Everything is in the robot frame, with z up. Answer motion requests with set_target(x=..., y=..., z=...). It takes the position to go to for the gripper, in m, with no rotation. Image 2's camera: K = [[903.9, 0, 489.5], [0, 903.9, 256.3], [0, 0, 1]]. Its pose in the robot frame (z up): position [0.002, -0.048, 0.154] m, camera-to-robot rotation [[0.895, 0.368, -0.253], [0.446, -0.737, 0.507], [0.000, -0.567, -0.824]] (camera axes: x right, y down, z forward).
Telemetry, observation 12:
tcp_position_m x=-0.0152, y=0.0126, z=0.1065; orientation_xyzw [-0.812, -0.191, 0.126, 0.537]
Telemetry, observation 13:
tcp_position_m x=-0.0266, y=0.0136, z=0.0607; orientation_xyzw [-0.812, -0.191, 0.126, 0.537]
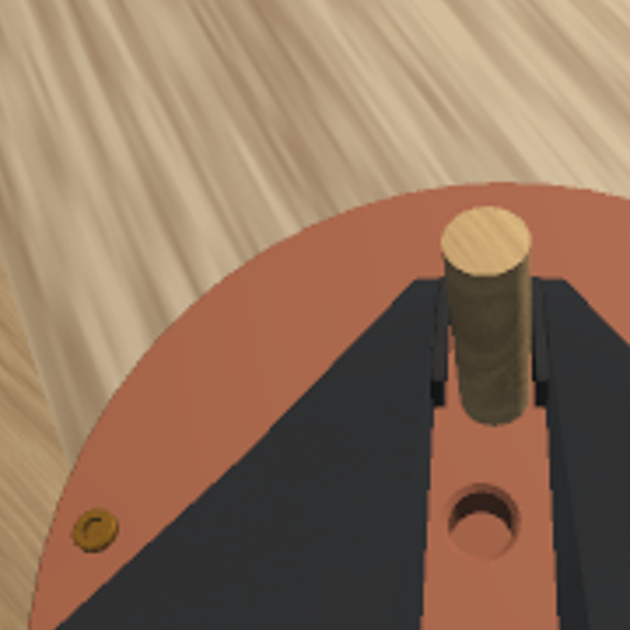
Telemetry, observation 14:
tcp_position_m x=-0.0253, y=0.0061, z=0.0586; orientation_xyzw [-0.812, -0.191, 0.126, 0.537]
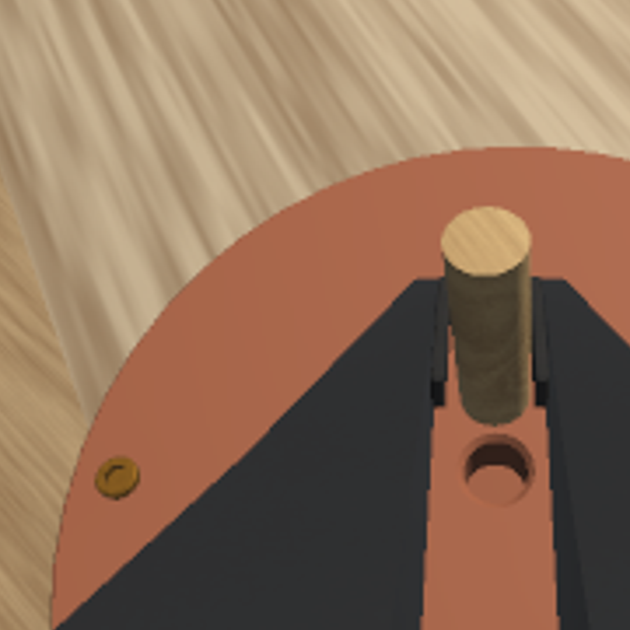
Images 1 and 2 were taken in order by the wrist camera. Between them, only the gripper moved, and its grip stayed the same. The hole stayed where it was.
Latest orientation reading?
[-0.812, -0.191, 0.126, 0.537]

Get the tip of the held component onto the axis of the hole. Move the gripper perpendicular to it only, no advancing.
set_target(x=-0.0236, y=0.0032, z=0.0586)

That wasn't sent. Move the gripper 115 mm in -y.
set_target(x=-0.0253, y=-0.1089, z=0.0586)
